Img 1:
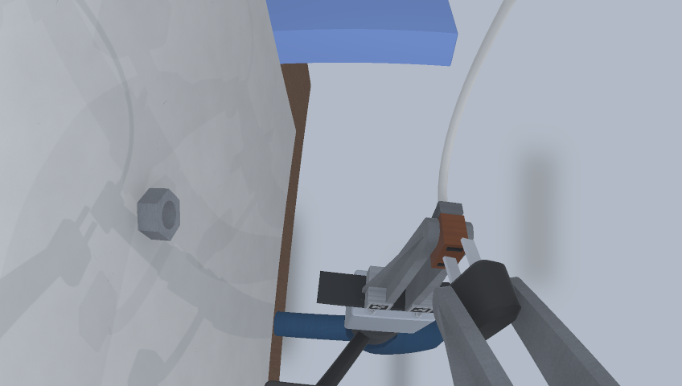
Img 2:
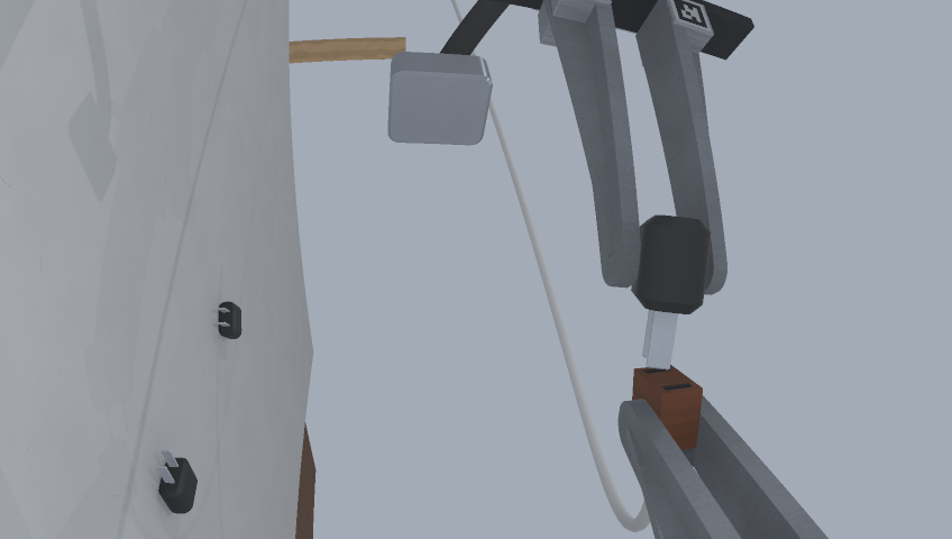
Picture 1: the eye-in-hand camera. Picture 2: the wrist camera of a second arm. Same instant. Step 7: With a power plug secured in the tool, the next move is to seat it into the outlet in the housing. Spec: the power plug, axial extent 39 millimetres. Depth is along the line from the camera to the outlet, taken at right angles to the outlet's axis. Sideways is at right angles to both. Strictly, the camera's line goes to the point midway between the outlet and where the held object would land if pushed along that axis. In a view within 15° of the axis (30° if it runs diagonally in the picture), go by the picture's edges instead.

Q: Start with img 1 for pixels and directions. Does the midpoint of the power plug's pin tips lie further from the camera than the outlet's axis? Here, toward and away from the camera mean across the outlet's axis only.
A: No
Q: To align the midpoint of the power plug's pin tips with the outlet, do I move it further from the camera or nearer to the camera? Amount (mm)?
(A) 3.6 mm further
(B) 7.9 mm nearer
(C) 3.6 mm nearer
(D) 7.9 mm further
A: D
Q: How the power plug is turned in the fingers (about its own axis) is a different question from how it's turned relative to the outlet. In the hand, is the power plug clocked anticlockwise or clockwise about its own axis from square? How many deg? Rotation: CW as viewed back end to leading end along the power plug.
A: Clockwise, 24°
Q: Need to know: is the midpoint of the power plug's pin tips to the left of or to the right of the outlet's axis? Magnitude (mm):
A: Right, 3.9 mm
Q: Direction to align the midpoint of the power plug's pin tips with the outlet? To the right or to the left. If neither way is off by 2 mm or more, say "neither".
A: Left
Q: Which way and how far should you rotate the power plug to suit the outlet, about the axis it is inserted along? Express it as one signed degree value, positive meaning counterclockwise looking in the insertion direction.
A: +18°
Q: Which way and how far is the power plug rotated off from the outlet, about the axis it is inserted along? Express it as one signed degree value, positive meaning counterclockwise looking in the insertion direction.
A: -18°
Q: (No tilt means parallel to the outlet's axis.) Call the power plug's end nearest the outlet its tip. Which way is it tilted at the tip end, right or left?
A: left
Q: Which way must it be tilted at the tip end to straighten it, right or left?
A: right
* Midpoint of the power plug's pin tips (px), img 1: (457,248)
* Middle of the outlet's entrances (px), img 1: (449,257)
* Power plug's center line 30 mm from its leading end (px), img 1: (478,311)
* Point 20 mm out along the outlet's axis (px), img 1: (454,298)
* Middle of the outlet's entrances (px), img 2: (666,378)
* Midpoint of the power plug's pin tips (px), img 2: (655,363)
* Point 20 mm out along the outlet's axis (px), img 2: (671,302)
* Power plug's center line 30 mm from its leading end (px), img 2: (669,253)
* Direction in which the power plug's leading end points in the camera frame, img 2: [-0.10, 0.99, 0.06]
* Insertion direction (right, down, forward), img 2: [0.04, 0.99, 0.14]
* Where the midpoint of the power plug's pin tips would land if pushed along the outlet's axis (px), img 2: (654,367)
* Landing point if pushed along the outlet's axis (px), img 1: (457,246)
